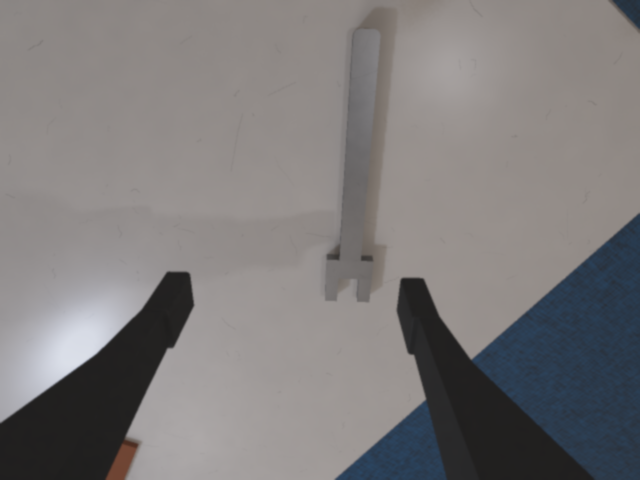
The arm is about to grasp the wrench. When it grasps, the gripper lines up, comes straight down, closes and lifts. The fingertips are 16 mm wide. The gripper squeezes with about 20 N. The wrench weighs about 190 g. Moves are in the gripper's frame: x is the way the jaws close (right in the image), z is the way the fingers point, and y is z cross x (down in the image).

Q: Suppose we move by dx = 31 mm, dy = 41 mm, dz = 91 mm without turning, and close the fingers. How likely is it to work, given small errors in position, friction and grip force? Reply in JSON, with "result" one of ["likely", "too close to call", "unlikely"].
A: {"result": "likely"}

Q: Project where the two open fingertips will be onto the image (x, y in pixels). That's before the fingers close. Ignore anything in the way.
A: (281, 269) and (416, 272)

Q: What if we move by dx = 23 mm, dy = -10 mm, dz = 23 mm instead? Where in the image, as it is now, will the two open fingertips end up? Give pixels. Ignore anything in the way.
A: (250, 248) and (439, 253)

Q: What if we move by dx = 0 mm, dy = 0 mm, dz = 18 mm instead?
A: (203, 269) and (392, 274)

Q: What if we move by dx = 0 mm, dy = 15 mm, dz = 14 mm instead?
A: (203, 299) and (390, 304)

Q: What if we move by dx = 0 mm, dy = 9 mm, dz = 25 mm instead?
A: (208, 277) and (388, 282)
